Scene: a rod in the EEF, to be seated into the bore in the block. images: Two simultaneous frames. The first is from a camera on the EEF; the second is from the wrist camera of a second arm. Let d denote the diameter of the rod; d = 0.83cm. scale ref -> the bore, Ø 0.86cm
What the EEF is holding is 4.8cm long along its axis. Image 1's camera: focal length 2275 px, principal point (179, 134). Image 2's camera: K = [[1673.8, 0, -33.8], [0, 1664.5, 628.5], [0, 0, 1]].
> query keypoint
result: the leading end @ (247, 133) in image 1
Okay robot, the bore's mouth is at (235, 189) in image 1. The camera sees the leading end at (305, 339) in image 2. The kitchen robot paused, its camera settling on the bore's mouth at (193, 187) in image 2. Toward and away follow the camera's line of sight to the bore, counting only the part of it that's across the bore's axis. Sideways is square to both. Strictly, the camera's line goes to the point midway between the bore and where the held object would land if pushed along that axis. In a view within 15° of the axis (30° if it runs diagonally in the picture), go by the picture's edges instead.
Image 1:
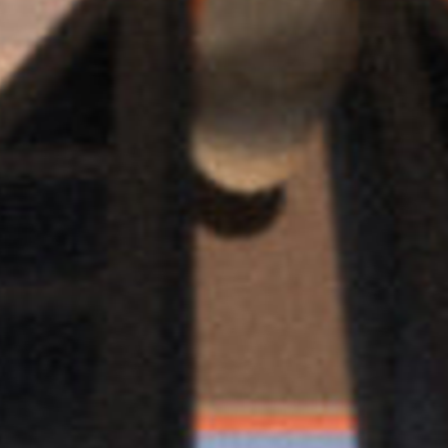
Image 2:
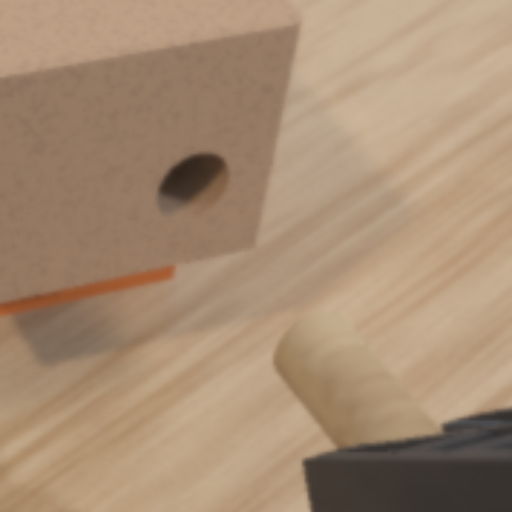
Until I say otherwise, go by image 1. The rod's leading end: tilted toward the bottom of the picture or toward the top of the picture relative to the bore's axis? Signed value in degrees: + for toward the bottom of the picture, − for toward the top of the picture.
-2
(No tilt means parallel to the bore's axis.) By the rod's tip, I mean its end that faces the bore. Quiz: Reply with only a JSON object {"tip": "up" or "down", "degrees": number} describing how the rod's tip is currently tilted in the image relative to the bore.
{"tip": "up", "degrees": 2}
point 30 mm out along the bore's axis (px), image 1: (245, 132)
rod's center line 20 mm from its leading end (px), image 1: (258, 97)
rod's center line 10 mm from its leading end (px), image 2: (356, 400)
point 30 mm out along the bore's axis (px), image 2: (328, 359)
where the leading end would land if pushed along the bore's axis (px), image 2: (190, 192)
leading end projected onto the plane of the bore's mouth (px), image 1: (238, 182)
